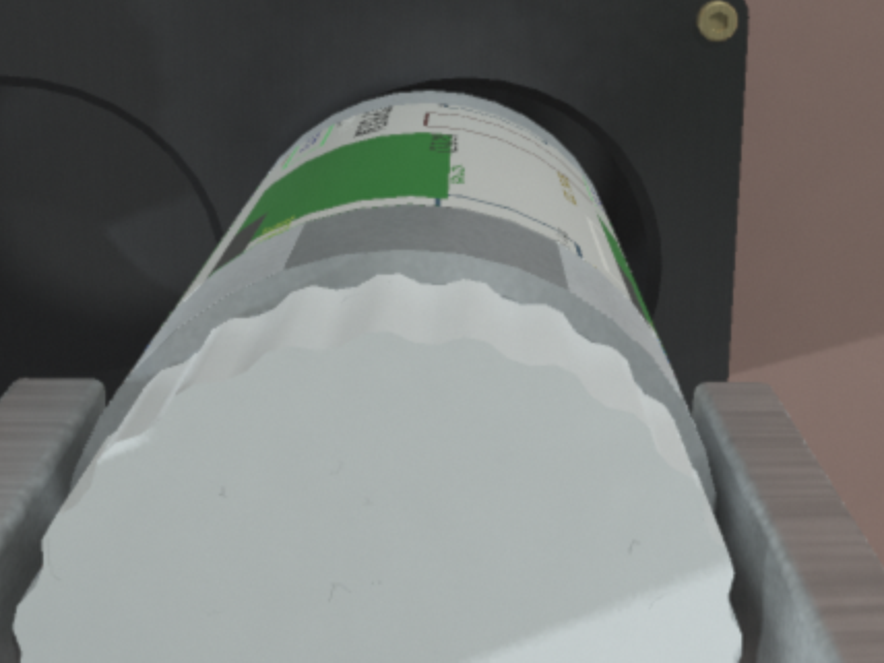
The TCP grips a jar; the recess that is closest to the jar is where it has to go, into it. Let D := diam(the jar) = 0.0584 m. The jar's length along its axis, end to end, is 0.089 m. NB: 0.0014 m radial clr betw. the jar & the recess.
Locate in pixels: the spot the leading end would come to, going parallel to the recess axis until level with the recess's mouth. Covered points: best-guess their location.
(429,264)
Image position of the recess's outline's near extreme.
(461,90)
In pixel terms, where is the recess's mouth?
(463,275)
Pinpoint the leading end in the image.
(428,270)
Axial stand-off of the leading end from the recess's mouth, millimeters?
2.6 mm
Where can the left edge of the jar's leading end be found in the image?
(252,276)
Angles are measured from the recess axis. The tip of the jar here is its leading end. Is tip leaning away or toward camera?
away
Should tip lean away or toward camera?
toward
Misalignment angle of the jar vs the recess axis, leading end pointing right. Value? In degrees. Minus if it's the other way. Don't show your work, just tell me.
1
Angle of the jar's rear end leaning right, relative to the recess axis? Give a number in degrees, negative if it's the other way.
-1
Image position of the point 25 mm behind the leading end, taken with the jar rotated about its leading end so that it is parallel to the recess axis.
(427,339)
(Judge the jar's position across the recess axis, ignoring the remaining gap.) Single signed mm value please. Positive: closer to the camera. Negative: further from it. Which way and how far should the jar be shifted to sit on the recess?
-2.1
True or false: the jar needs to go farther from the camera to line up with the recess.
True
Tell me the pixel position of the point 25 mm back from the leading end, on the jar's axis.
(422,334)
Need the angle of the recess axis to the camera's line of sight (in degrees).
22°
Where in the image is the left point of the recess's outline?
(268,284)
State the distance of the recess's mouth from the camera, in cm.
18.0 cm
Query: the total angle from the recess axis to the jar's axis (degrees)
2°
